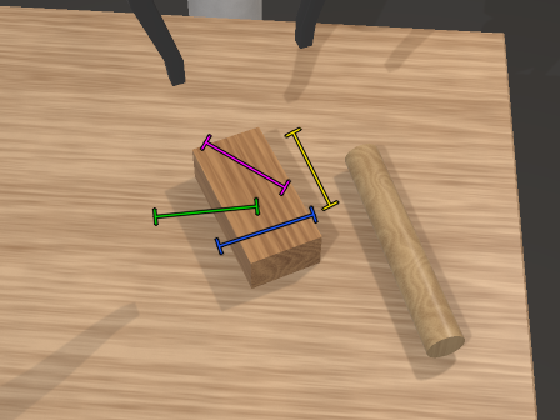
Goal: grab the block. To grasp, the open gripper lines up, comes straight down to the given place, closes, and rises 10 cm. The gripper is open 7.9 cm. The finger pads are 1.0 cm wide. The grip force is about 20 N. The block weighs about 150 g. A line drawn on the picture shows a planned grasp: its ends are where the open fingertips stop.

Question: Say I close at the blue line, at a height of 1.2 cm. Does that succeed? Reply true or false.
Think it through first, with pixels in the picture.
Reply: Open fingertips: (219, 246) and (313, 214)
Way in: clear.
The fingers overlap it by 2.4 cm from their tips.
Width at the pads: 5.7 cm
Once gripped, the pads press on it head-on.
Weight: about 150 g
Center of mass: (255, 205), 2.2 cm horizontally from the middle of where it's gripped
The pads can hold that.
Answer: true
